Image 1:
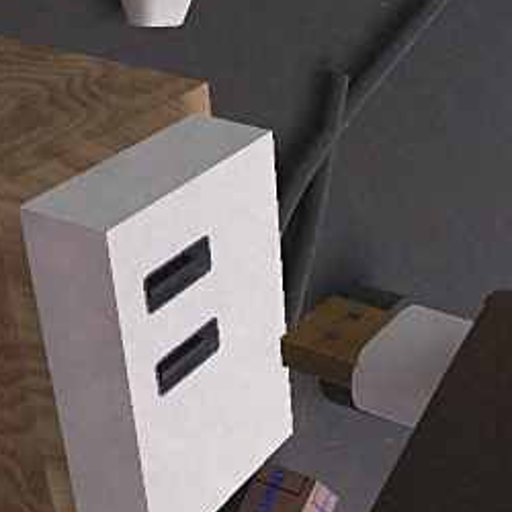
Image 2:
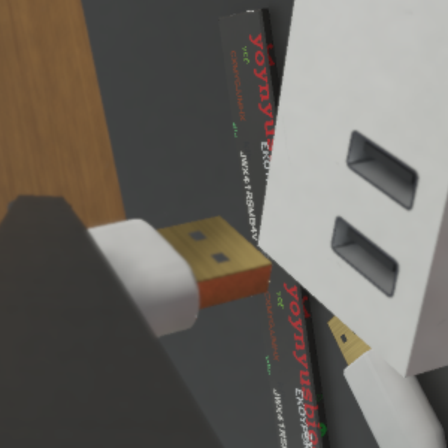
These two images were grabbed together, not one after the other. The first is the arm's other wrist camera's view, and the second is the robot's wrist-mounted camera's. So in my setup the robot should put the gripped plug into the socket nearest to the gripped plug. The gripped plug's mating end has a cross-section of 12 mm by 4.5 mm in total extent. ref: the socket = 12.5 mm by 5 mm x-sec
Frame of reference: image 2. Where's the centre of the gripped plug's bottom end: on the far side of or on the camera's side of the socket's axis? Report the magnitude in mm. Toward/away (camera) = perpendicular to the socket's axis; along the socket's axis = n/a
camera's side, 1.4 mm
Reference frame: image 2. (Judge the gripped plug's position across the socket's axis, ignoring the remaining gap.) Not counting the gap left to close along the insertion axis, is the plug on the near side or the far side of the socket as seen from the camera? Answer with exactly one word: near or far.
near
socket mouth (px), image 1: [178, 273]
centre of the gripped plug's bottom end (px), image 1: [306, 329]
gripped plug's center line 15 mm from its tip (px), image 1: [406, 361]
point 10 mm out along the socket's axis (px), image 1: [240, 292]
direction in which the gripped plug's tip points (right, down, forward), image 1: [-0.91, -0.23, 0.35]
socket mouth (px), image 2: [363, 255]
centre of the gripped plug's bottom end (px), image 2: [243, 252]
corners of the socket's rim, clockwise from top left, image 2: [338, 217], [397, 264], [390, 296], [332, 247]
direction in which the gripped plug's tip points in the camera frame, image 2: [0.91, -0.15, 0.39]
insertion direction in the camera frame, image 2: [0.92, -0.14, 0.38]
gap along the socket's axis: 19.0 mm
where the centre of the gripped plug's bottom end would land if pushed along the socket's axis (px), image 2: [361, 226]
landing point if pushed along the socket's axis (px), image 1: [188, 293]
